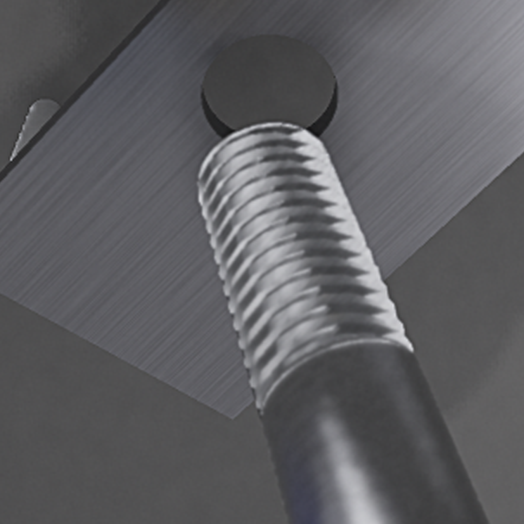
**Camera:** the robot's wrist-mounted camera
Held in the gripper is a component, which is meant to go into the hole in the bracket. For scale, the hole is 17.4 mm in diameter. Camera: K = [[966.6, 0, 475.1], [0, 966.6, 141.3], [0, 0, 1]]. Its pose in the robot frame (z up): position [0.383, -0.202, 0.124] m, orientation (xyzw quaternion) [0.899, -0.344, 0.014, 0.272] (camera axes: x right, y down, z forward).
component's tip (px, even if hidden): (263, 171)
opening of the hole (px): (270, 96)
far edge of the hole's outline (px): (274, 155)
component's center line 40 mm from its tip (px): (361, 450)
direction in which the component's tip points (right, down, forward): [-0.38, -0.60, 0.70]
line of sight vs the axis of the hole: 26.1°
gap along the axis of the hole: 13.3 mm
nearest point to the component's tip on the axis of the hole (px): (274, 146)
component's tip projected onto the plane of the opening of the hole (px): (260, 119)
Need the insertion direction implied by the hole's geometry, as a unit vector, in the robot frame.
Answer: [0.00, 0.00, -1.00]
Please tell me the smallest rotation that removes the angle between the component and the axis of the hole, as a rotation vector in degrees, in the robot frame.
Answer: [-15, -1, 0]
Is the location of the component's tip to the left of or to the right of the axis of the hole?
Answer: left
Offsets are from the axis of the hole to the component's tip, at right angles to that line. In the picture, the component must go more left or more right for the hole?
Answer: More right
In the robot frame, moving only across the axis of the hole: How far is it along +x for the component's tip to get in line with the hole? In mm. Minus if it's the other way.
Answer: 3.3
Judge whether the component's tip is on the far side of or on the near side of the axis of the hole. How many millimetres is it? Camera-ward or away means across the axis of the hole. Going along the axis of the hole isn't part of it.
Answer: far side, 3.3 mm
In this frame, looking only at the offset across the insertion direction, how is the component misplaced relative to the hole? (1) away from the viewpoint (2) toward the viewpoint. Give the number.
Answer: 1
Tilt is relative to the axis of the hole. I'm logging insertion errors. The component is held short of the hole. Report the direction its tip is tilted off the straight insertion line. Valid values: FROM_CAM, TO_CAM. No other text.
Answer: TO_CAM
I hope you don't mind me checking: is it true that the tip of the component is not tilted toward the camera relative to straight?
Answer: No
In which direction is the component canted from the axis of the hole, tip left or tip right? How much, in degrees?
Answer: left, 10.6°
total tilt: 14.6°
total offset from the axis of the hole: 3.6 mm
